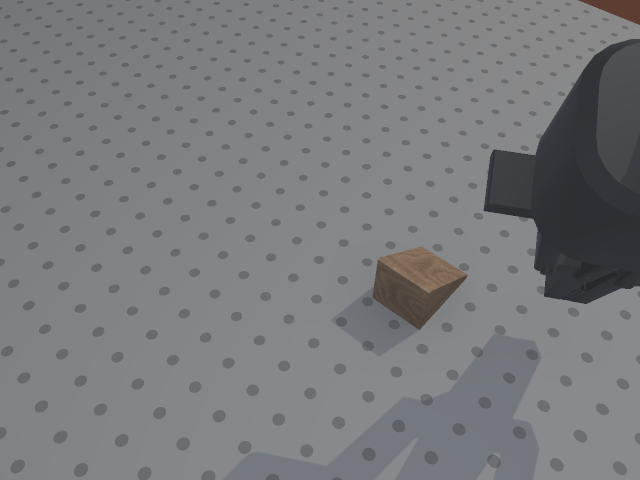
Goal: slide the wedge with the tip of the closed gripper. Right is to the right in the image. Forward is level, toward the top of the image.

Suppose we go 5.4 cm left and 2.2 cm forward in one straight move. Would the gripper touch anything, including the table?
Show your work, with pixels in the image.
Path of the gripper's tip: (566, 286) to (443, 248)
Height above the table: 2.9 cm to 2.9 cm
Nothing is in the way.
Answer: No.
